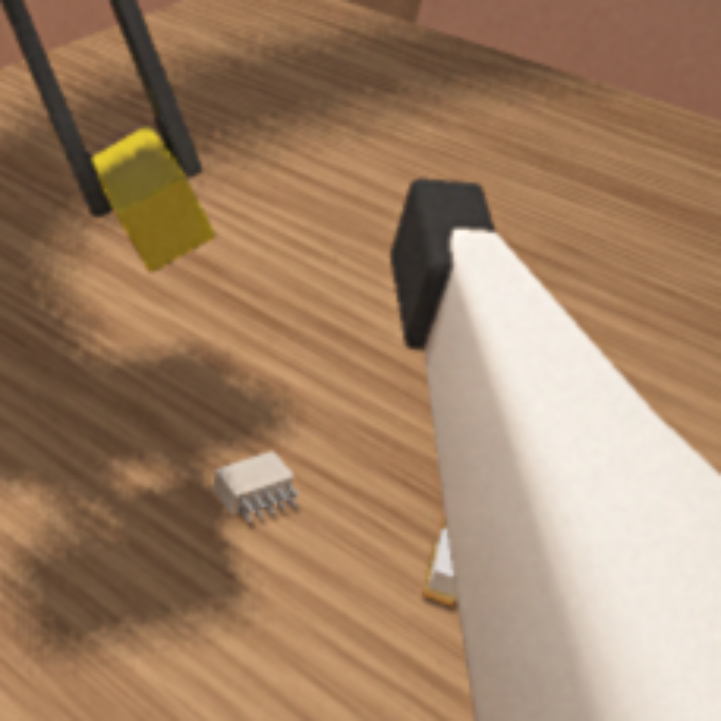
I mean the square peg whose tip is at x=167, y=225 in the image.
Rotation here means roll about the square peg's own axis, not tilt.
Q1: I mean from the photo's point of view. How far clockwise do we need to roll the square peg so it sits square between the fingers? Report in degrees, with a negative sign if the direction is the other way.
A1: 8
